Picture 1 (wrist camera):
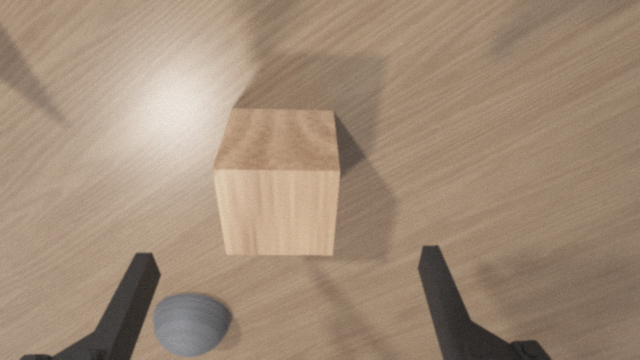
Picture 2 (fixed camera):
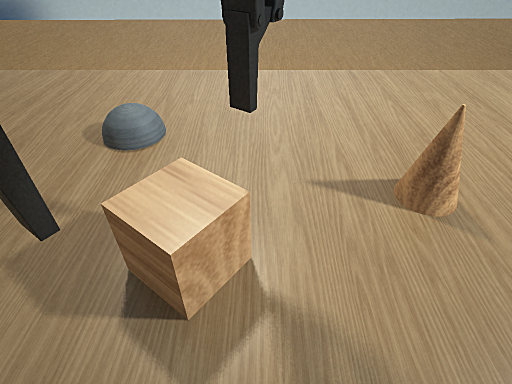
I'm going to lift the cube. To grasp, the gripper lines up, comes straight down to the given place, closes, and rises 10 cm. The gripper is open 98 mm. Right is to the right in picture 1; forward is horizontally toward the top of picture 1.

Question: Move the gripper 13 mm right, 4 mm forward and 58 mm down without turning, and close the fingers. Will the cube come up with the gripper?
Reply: Yes

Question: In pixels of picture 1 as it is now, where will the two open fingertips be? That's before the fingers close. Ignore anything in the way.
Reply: [218, 162] and [420, 158]

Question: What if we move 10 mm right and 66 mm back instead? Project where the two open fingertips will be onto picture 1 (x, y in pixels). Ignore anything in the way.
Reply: [213, 353] and [418, 348]
